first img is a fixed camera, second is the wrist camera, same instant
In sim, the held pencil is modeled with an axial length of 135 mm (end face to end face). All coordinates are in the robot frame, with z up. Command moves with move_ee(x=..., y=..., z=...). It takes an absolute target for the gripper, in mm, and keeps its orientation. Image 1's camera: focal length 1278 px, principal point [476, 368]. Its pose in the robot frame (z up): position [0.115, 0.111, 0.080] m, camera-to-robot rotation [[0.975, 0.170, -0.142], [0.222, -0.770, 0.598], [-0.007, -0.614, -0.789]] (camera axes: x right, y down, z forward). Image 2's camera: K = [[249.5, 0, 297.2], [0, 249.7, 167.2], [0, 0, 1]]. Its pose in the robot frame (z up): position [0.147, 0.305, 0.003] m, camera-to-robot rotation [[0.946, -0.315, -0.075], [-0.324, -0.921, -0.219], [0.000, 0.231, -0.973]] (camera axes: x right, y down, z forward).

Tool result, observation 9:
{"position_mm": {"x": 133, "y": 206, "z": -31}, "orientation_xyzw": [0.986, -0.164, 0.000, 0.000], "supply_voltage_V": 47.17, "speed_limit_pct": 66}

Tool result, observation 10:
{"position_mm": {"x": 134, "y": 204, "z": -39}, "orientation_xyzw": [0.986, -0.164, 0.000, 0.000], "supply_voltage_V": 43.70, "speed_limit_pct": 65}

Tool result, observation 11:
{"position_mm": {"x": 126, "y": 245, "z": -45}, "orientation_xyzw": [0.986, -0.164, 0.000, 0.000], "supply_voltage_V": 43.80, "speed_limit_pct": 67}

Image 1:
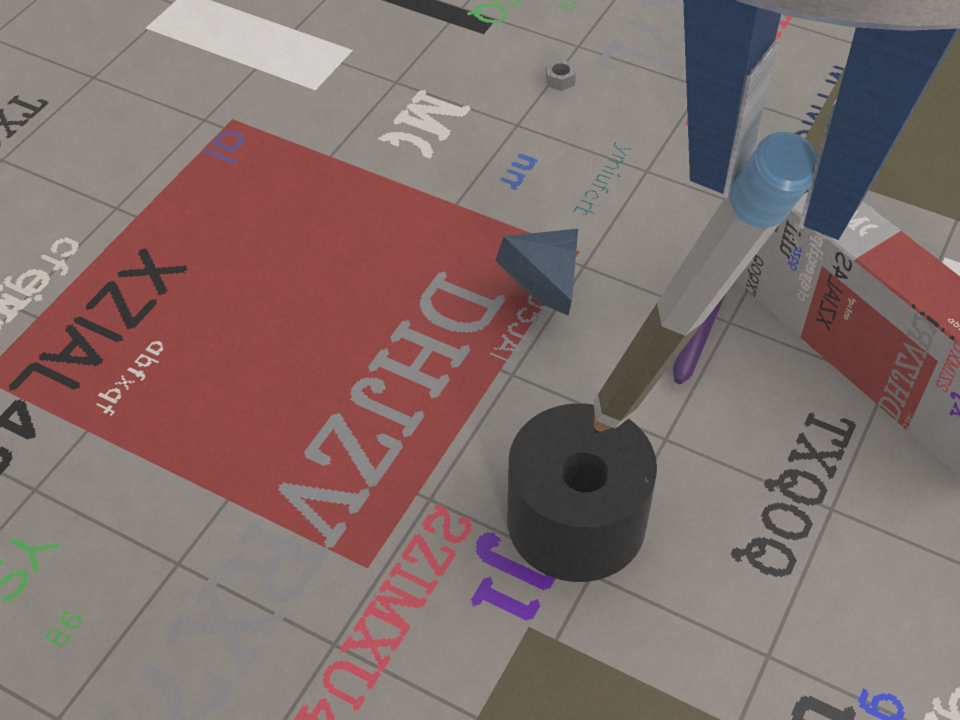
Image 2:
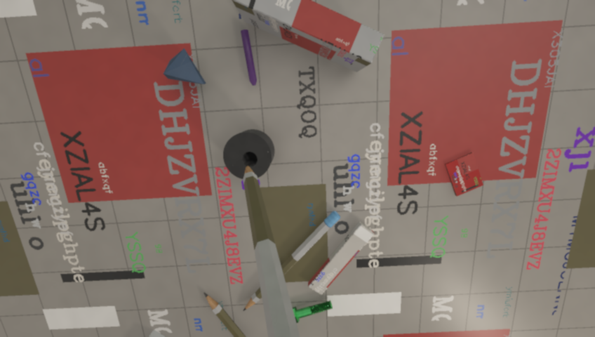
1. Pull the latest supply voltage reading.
43.80 V

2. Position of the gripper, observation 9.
{"x": 133, "y": 206, "z": -31}

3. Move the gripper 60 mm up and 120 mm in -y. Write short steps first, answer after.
Now at {"x": 126, "y": 245, "z": -45}
Move by {"x": 0, "y": -120, "z": 60}
x: 126 + 0 = 126
y: 245 - 120 = 125
z: -45 + 60 = 15
So: move_ee(x=126, y=125, z=15)
